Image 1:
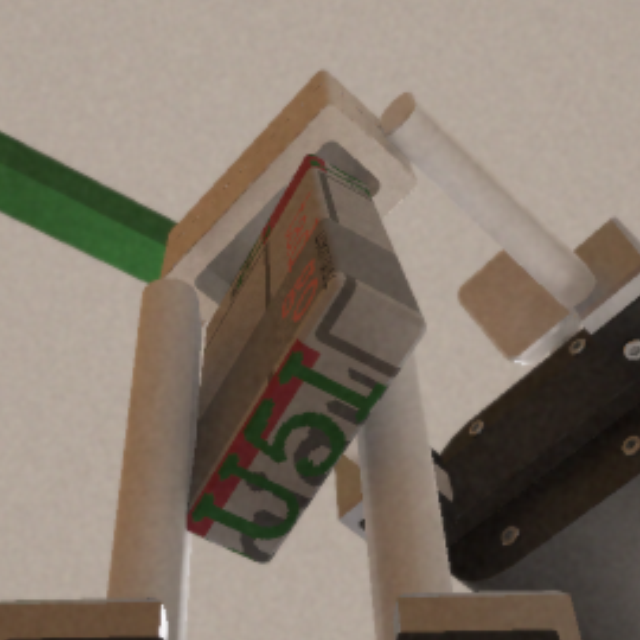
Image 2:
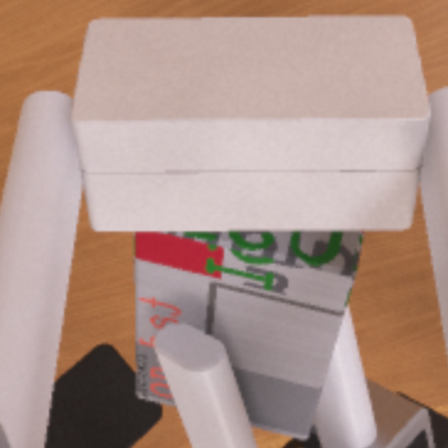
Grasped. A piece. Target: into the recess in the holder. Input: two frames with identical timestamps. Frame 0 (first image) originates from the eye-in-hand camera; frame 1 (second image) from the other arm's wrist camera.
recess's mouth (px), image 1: (284, 235)
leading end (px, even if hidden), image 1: (284, 259)
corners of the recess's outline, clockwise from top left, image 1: (331, 136), (384, 185), (243, 324), (190, 283)
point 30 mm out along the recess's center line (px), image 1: (289, 307)
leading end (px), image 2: (251, 220)
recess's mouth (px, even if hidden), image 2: (250, 176)
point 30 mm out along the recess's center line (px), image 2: (250, 286)
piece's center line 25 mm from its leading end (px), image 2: (240, 297)
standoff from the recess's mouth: 1.15 cm
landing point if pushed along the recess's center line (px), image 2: (250, 174)
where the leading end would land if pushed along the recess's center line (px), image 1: (282, 234)
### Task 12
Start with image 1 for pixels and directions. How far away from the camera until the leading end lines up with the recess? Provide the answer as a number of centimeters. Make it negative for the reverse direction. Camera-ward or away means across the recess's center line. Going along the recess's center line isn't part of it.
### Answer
0.03
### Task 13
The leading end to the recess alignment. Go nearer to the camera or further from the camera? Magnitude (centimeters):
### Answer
0.03 cm further
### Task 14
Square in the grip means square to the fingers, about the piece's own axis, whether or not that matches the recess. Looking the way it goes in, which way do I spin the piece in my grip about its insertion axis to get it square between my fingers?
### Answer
Counterclockwise
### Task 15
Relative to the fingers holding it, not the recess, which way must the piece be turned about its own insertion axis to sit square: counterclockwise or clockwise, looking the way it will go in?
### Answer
Counterclockwise
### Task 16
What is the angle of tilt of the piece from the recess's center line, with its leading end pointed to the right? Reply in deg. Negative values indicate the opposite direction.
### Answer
-1
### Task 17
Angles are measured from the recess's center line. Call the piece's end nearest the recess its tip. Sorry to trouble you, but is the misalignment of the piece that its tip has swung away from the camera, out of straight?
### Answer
Yes
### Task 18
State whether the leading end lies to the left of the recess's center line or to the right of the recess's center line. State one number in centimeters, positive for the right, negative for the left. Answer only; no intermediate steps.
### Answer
-0.04
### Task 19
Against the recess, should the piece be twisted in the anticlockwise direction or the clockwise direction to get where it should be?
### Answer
clockwise
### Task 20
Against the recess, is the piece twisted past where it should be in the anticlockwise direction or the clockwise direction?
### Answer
anticlockwise
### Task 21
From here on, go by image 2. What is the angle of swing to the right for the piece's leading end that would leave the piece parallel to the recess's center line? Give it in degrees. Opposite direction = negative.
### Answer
-5
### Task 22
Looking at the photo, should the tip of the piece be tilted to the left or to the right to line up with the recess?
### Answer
To the left.
